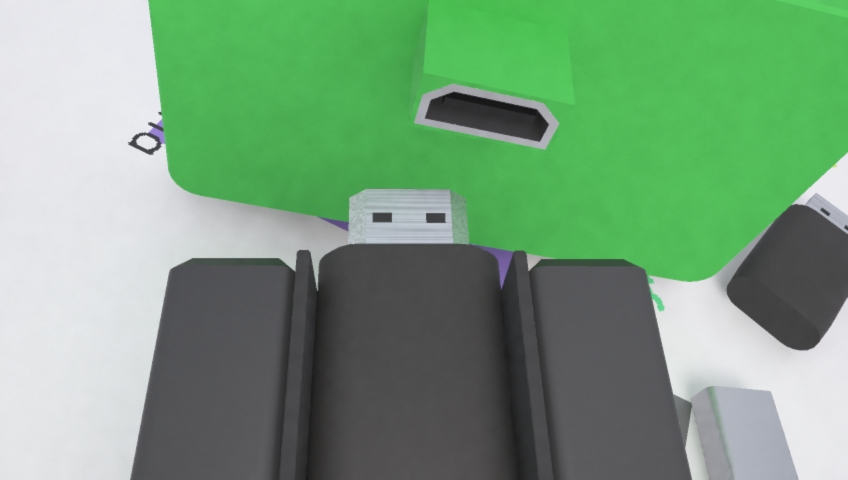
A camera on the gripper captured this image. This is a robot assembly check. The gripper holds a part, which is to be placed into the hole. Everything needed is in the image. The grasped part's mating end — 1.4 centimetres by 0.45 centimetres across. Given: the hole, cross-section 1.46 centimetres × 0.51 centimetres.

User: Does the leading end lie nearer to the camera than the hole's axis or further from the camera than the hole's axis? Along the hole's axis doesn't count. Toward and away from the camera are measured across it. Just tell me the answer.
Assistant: further
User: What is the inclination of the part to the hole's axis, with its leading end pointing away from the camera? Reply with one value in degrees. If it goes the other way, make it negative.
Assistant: -4
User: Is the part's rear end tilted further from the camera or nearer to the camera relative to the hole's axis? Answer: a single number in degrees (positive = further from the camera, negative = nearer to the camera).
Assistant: 4
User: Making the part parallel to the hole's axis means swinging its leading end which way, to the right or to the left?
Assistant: right
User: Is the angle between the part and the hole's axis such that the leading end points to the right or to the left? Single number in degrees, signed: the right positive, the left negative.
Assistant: -5
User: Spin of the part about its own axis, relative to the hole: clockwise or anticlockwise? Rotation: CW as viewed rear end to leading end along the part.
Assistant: anticlockwise
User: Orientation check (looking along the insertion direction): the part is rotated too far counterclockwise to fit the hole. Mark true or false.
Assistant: True
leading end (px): [407, 198]
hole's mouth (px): [489, 115]
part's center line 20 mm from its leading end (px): [410, 353]
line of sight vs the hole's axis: 44°
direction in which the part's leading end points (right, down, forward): [-0.03, -0.86, 0.52]
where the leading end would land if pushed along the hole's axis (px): [411, 153]
